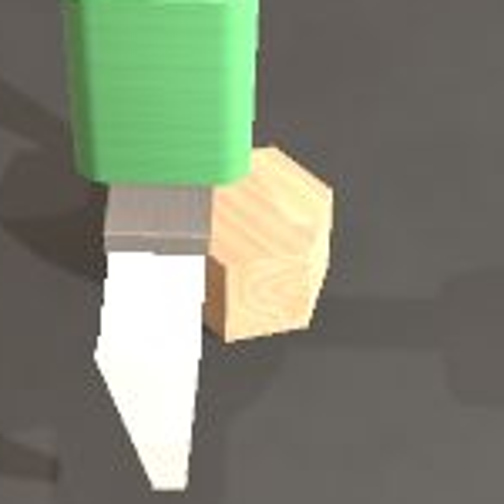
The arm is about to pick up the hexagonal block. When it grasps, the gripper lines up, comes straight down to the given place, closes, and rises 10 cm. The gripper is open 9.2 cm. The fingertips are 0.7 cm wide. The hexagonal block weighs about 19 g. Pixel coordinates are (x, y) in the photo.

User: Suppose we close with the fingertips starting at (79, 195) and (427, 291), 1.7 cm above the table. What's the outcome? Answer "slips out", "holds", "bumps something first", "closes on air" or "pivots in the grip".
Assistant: holds
